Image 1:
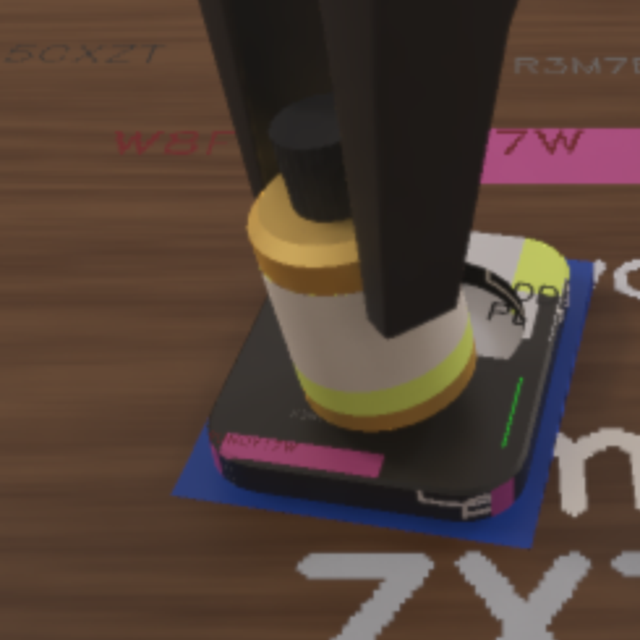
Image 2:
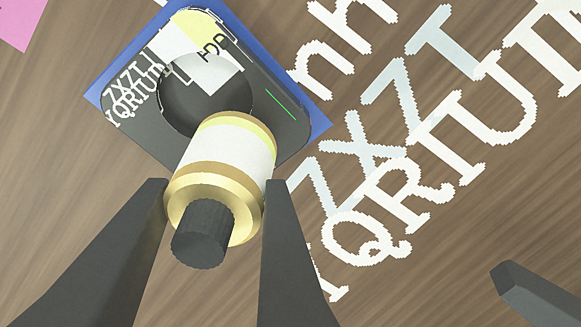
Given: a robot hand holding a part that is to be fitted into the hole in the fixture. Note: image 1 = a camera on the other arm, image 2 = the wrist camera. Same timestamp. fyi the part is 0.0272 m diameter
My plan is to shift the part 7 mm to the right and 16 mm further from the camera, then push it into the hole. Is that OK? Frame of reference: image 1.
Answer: Not yet. Tilt the part's back end 8° to the right and 3° nearer to the camera, pivoting on its leading end. Then make that move, and slide it straight in.
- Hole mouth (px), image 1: x=433, y=320
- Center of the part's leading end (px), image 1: x=392, y=376
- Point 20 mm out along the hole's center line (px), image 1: x=426, y=227
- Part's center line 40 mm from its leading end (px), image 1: x=331, y=165
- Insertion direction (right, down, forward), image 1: [0.01, 0.74, 0.67]
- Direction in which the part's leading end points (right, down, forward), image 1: [0.15, 0.76, 0.63]
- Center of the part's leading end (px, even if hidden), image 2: x=237, y=143
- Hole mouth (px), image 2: x=204, y=99
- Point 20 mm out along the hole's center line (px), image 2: x=193, y=127
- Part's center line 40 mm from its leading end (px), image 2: x=205, y=230
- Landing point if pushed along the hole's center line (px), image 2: x=238, y=138
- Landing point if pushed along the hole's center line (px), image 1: x=394, y=392

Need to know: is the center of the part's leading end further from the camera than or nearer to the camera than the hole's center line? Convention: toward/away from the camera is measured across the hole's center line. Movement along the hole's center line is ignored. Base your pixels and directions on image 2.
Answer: Further

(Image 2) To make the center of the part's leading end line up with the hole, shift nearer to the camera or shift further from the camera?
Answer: Nearer

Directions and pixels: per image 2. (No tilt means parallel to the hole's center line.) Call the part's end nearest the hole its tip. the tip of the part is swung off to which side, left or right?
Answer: right
